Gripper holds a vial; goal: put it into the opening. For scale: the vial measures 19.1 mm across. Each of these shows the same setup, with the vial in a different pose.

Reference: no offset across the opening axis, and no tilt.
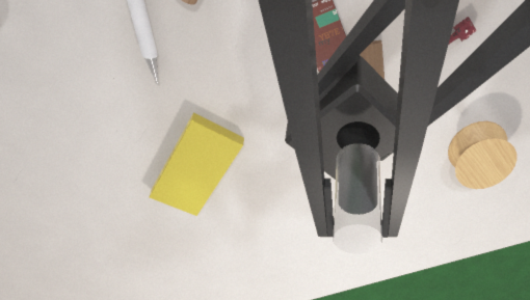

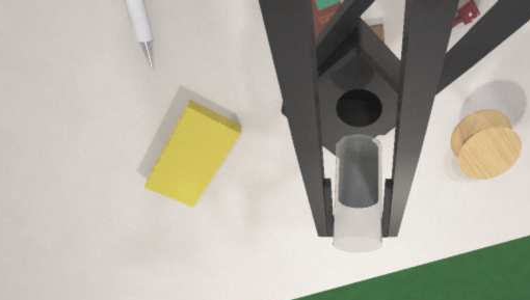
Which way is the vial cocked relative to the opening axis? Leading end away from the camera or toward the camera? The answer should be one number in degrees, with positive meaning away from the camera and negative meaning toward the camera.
-16.3
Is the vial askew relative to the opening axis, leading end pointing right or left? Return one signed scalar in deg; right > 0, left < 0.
0.7
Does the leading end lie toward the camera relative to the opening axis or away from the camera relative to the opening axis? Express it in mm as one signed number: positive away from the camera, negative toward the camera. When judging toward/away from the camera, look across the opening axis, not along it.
6.2
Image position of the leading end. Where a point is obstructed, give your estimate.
[359, 145]
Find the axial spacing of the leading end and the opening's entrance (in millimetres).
15.7 mm

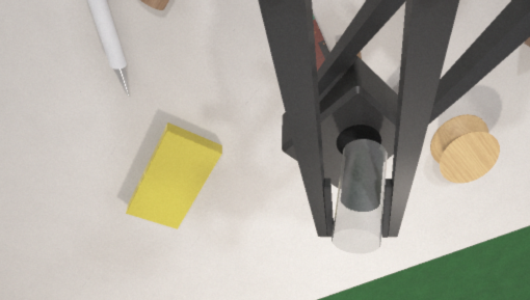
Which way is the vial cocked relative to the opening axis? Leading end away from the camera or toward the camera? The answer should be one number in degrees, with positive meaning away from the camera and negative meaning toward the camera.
-5.4
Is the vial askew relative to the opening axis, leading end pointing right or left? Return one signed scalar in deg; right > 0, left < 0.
10.2
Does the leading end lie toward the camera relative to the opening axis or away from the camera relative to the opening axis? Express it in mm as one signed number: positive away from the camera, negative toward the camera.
1.5
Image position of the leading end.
[365, 152]
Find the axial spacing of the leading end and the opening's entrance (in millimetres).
5.3 mm

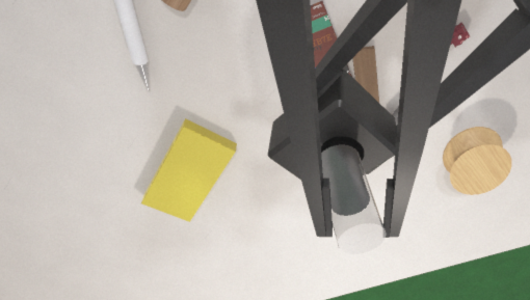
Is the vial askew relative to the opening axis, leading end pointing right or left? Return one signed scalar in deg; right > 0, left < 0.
-13.7
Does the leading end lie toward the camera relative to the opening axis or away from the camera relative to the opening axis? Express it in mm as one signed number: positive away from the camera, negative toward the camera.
-1.0
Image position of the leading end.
[337, 160]
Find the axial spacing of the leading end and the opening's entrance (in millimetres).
5.4 mm

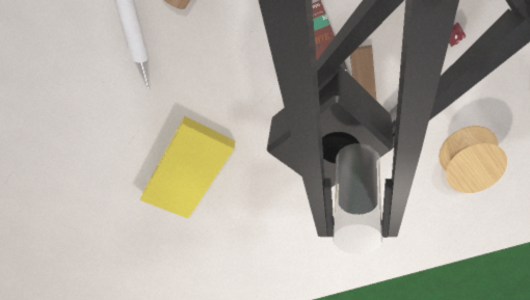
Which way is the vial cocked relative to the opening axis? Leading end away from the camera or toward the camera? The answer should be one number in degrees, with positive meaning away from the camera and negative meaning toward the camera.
0.0
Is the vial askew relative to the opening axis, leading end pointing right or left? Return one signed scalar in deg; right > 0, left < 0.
0.0
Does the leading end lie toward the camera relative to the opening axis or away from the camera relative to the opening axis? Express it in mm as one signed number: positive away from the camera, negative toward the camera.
-4.1
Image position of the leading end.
[358, 158]
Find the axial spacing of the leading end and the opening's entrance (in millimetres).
10.4 mm

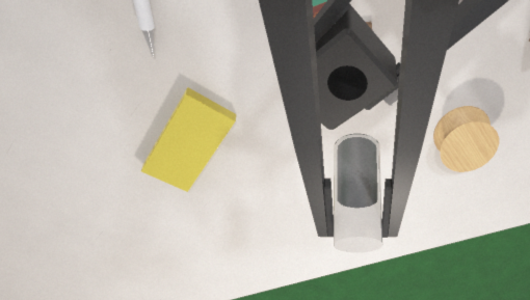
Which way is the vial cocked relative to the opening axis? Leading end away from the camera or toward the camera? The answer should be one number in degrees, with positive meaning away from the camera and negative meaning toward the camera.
-17.5
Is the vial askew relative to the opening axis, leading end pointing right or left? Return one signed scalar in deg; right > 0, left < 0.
-1.2
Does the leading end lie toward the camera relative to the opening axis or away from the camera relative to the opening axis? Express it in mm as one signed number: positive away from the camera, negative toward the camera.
-6.4
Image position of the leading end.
[356, 144]
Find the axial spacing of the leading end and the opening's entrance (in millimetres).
51.5 mm

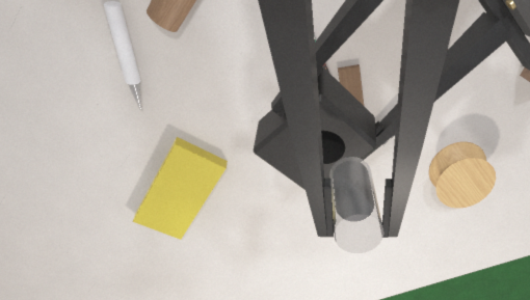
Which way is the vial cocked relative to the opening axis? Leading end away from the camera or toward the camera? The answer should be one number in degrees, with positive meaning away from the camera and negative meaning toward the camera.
11.2
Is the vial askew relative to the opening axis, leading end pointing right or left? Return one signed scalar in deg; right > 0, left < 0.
-3.4
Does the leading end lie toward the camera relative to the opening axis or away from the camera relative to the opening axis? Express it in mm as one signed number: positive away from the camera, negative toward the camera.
3.1
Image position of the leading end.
[350, 174]
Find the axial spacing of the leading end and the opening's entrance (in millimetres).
14.5 mm

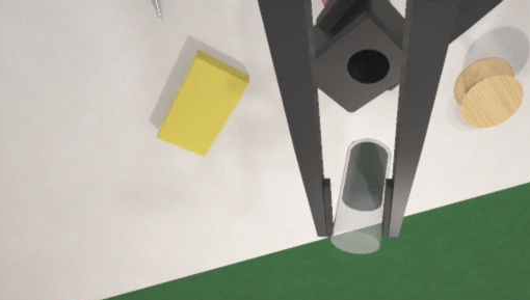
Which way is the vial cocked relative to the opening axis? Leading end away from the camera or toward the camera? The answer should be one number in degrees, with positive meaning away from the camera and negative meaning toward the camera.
-2.0
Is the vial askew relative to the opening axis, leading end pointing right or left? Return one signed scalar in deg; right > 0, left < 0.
7.8
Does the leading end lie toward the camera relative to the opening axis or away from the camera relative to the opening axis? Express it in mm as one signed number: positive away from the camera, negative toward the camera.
5.0
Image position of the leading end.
[369, 151]
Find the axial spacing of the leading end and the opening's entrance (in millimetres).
46.8 mm
